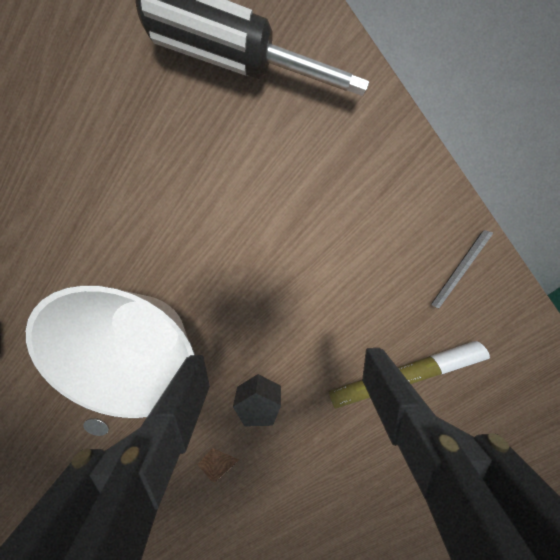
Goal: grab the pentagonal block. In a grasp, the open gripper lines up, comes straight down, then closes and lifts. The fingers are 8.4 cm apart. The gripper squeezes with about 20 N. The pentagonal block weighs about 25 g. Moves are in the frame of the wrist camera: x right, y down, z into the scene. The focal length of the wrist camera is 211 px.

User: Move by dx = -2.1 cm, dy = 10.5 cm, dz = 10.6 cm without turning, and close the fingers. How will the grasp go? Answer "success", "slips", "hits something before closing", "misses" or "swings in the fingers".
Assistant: misses
